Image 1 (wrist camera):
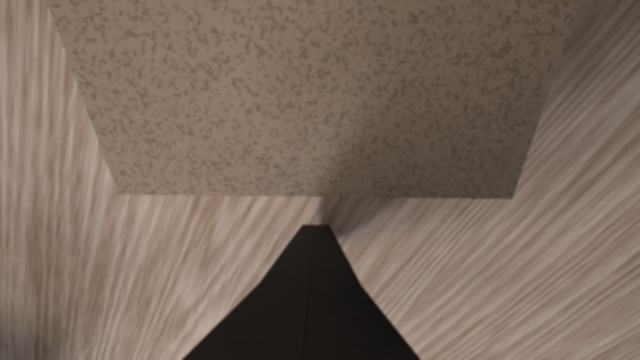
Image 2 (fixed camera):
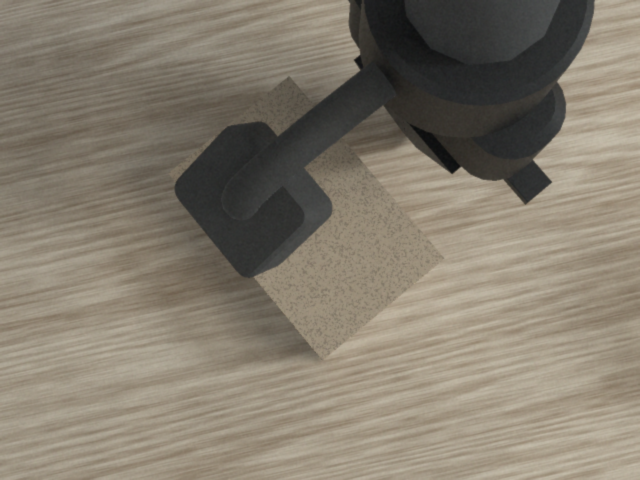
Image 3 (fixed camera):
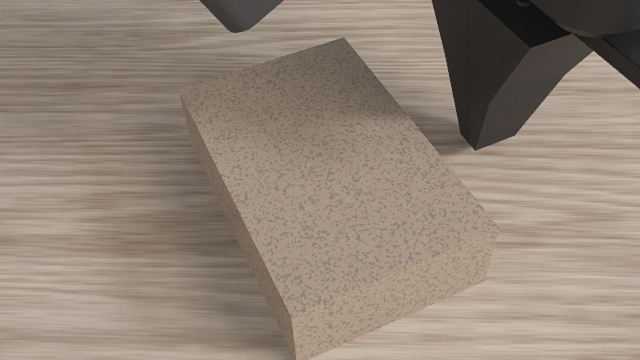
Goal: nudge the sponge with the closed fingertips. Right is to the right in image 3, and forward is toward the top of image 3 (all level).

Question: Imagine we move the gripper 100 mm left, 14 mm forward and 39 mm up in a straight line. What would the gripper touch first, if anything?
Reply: The sponge
